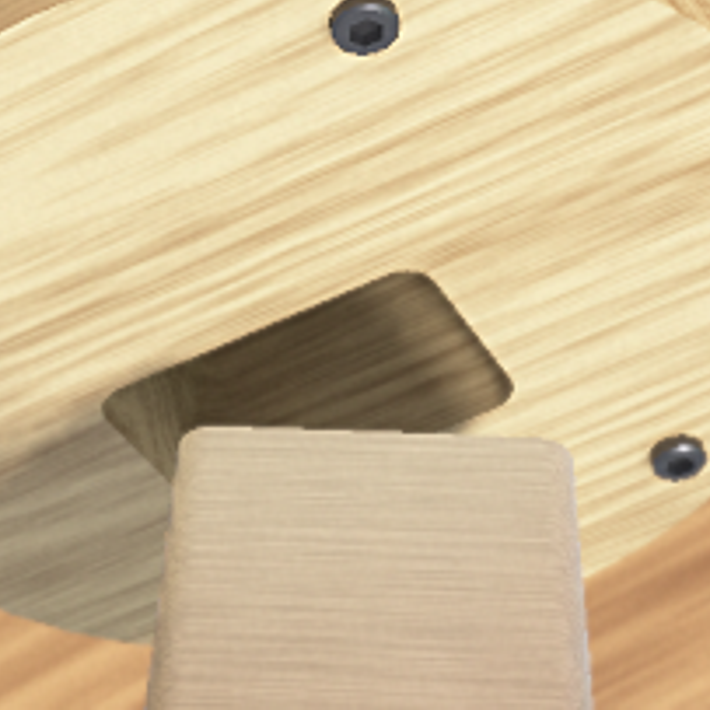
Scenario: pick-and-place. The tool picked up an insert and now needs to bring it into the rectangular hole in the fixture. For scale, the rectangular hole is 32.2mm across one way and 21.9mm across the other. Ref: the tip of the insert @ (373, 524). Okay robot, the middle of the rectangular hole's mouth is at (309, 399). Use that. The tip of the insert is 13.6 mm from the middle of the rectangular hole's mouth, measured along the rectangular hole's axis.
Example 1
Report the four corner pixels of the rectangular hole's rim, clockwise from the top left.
(87, 402), (418, 260), (525, 397), (211, 525)

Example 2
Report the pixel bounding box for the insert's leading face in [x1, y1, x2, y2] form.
[176, 424, 576, 617]

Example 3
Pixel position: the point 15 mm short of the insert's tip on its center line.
(369, 684)

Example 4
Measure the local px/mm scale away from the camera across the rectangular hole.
7.2

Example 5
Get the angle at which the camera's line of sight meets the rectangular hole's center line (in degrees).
53 degrees

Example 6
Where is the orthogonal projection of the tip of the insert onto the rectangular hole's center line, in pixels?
(325, 535)

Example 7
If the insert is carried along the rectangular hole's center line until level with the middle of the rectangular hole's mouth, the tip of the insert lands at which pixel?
(354, 388)

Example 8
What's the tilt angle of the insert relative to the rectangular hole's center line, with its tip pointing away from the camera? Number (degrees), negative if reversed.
6

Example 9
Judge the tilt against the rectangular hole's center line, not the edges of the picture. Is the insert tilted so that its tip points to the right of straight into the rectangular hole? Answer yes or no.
yes

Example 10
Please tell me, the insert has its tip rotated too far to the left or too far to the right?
Too far to the right.

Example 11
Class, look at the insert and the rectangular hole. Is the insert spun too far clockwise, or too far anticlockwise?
clockwise

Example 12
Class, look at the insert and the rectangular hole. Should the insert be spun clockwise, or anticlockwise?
anticlockwise
